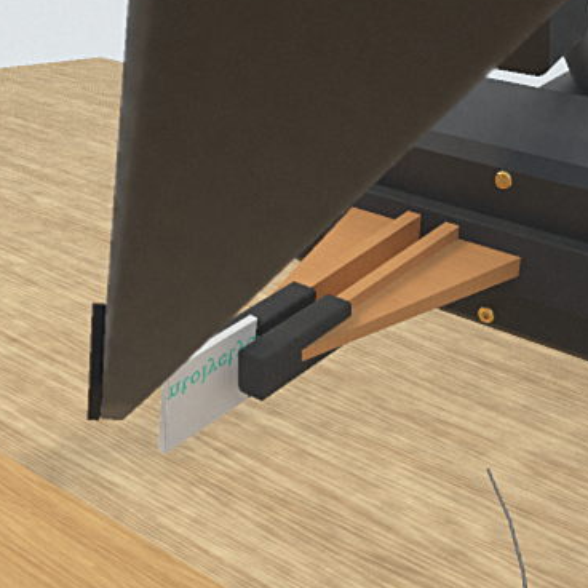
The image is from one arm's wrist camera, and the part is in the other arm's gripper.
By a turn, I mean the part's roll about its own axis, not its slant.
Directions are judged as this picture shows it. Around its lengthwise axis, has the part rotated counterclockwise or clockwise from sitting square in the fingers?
clockwise
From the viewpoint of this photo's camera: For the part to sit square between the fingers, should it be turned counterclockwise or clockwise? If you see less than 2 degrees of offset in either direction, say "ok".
counterclockwise
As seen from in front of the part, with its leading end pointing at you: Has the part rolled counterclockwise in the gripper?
no
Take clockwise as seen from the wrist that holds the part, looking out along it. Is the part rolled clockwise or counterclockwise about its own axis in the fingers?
counterclockwise
